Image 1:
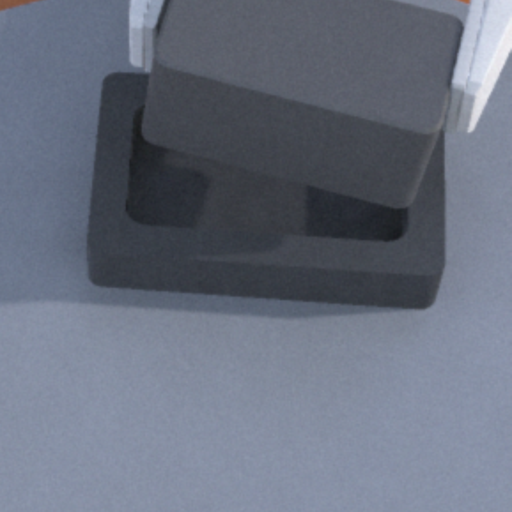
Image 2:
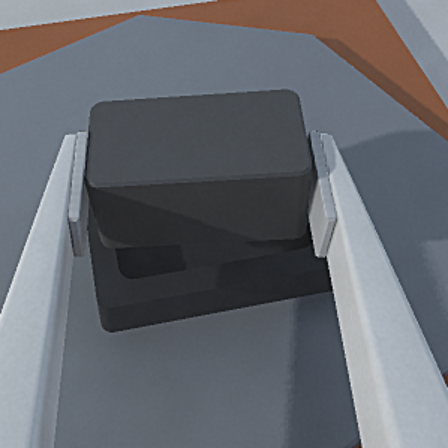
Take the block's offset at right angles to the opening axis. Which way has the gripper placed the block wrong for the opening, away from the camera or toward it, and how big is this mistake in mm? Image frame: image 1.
Away from the camera, 2.5 mm.
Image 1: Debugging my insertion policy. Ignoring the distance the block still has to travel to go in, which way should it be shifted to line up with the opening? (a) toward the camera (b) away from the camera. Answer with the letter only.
a
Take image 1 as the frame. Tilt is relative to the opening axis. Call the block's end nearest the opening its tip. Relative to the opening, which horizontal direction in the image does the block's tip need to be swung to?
Right
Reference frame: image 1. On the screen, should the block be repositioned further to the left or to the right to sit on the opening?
It should be repositioned further to the left.
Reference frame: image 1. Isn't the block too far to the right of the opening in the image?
Yes
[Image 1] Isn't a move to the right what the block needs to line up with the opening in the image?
No
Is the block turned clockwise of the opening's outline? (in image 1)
Yes.
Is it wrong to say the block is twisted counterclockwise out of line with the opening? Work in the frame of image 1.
Yes
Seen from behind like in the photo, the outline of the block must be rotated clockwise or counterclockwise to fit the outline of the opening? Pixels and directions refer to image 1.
counterclockwise
